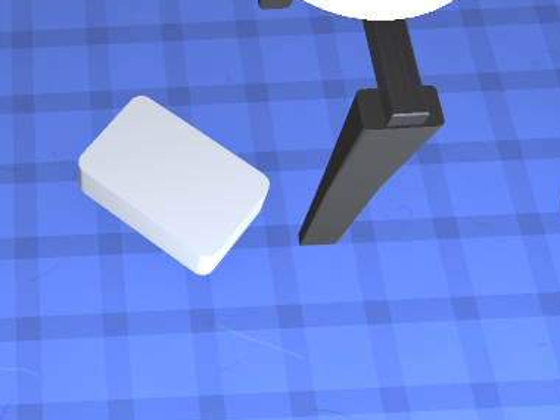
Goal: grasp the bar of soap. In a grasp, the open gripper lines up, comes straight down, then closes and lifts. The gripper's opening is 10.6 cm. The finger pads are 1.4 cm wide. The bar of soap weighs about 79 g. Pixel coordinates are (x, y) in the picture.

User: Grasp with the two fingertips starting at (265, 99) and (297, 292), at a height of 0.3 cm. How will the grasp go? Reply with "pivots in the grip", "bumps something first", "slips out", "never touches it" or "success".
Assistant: never touches it
